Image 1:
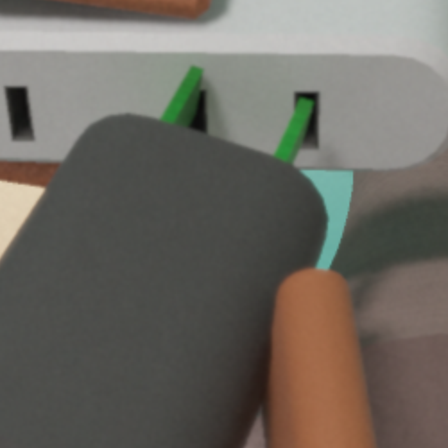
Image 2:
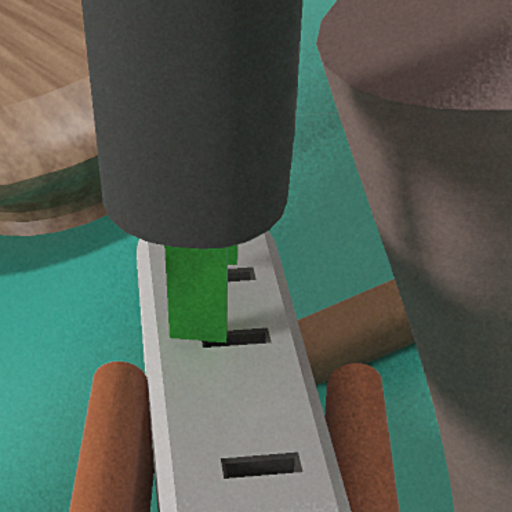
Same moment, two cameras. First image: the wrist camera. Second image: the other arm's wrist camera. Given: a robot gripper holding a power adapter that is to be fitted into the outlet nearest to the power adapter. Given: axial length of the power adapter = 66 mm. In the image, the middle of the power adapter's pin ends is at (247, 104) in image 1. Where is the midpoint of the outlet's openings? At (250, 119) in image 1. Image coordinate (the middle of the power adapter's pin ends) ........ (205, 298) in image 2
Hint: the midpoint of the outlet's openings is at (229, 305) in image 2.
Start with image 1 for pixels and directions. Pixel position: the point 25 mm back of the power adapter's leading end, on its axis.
(179, 235)
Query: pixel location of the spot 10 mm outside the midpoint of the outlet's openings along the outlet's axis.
(240, 169)
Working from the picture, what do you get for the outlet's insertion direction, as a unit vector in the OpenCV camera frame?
[0.21, -0.68, 0.70]
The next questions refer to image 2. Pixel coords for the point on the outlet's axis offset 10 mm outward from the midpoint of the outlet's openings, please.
(228, 230)
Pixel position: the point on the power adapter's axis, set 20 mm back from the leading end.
(202, 155)
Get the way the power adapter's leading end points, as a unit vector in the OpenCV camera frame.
[-0.01, 0.64, 0.77]
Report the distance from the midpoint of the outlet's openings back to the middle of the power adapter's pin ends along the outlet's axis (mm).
1
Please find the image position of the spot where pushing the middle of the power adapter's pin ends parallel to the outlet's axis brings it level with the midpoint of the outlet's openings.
(205, 307)
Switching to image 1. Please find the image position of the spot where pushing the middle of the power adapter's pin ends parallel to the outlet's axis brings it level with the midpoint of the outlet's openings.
(248, 98)
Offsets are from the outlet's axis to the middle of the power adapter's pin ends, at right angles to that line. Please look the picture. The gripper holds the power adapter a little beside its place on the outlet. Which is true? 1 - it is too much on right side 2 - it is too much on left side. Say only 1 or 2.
2
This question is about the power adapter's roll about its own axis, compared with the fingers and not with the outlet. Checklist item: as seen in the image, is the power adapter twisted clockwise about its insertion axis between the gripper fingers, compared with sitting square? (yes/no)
Yes
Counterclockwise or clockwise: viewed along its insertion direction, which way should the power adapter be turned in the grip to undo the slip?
It should be turned counterclockwise in the grip.
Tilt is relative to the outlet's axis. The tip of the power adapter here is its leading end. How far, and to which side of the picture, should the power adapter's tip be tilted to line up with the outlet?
9° to the left
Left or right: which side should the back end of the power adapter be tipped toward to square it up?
Right
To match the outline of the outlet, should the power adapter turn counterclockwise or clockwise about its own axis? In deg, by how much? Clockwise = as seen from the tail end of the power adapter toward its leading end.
12 degrees counterclockwise
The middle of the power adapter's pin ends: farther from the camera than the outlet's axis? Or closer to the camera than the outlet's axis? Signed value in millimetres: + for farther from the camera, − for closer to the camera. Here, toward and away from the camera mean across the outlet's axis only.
-3
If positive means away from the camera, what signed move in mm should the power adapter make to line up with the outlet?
+3 mm
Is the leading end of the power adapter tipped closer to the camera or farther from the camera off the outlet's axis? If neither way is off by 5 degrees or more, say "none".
none
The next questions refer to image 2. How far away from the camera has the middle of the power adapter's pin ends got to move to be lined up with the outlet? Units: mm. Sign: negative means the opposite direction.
0
